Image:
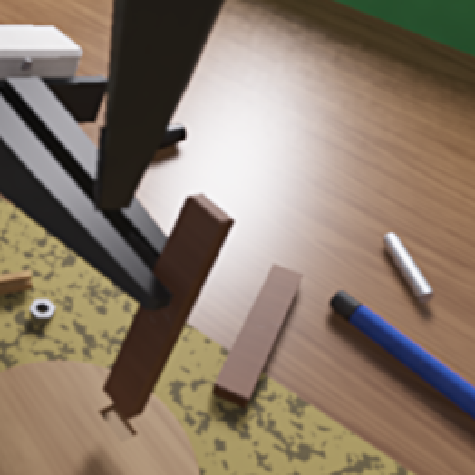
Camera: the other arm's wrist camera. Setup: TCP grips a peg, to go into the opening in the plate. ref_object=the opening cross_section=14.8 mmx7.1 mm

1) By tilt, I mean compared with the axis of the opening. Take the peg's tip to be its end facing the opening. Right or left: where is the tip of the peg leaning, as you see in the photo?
left
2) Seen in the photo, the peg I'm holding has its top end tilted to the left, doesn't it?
No
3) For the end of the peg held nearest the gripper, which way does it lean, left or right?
right
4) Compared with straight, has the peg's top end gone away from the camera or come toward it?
Away
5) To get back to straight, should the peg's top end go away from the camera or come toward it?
Toward
